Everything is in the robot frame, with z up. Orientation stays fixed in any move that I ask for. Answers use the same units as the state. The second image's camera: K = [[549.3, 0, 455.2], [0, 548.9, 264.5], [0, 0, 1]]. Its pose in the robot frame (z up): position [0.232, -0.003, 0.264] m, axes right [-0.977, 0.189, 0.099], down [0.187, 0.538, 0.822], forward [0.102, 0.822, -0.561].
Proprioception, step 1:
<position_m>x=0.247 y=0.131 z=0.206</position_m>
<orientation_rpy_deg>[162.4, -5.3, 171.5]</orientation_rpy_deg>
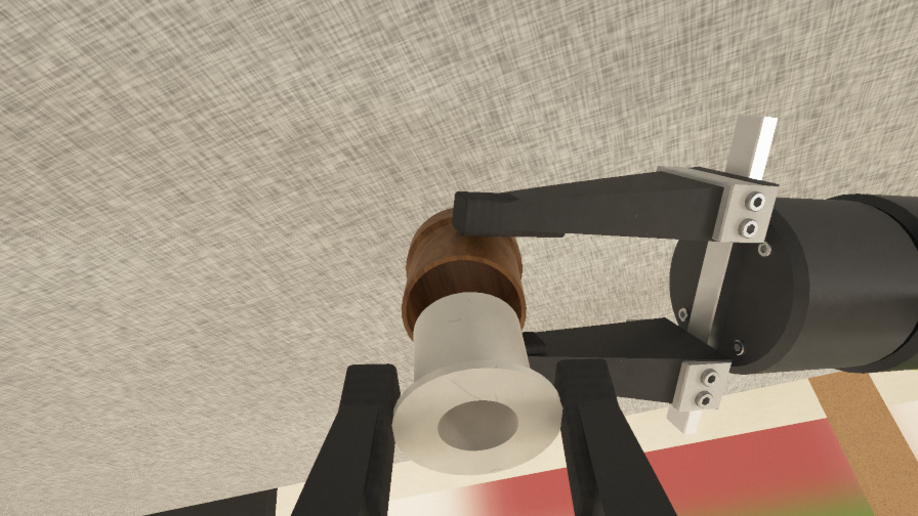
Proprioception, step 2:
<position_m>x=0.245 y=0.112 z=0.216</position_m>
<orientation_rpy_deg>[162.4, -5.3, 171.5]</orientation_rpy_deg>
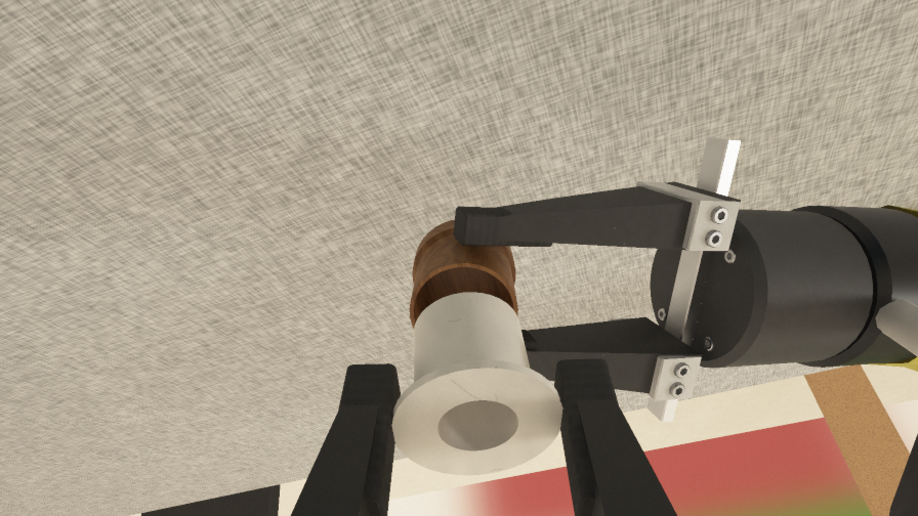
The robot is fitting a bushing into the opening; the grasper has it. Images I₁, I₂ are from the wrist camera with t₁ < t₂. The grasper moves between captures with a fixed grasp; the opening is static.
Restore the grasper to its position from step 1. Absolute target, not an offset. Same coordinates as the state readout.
x=0.247 y=0.131 z=0.206

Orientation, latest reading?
[162.4, -5.3, 171.5]

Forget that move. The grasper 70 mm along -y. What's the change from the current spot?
x=0.000 y=-0.070 z=0.000
